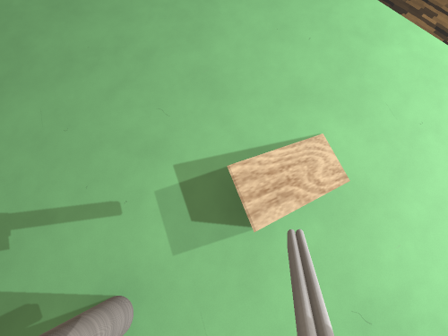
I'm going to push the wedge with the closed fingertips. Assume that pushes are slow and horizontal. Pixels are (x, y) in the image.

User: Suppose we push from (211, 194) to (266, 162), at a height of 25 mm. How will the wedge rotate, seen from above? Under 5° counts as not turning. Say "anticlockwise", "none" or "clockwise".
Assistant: clockwise
